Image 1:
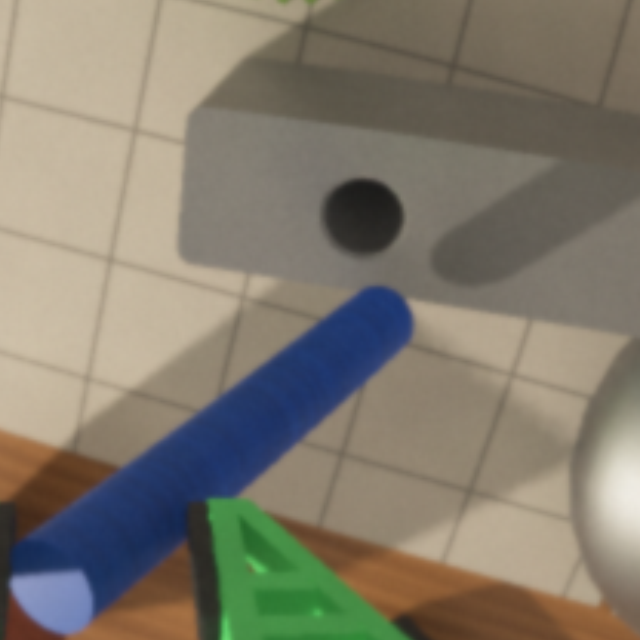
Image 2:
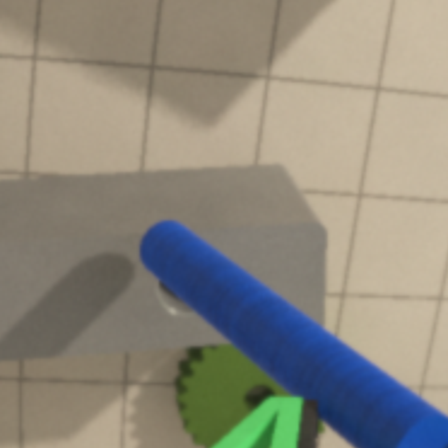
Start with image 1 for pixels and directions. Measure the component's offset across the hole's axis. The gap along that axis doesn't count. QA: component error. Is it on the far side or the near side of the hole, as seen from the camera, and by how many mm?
Far side, 12.1 mm
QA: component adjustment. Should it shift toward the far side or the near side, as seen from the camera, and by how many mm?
Near side, 12.1 mm
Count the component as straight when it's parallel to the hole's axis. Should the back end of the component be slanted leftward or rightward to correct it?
It should be slanted rightward.
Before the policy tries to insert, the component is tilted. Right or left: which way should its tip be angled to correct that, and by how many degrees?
Left, 18 degrees
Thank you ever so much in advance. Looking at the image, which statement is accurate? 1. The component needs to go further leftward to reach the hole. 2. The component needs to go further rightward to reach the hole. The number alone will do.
1
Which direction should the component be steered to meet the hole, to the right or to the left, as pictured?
It should be steered to the left.
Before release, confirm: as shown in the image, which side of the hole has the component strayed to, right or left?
Right
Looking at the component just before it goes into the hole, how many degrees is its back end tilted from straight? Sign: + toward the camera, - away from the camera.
-3°
